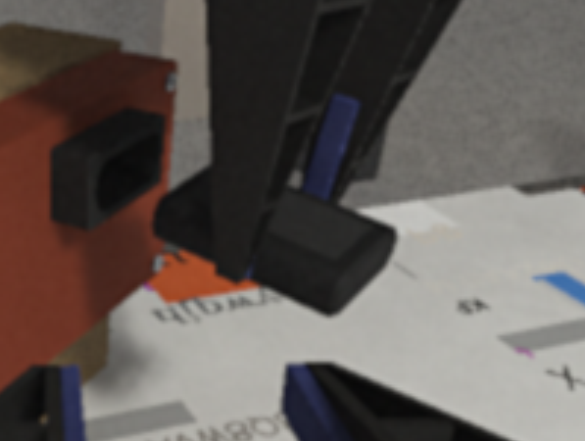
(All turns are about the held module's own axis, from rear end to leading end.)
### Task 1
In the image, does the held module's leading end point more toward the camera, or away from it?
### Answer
away
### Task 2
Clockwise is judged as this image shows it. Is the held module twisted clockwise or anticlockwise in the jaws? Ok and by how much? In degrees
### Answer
anticlockwise, 10°
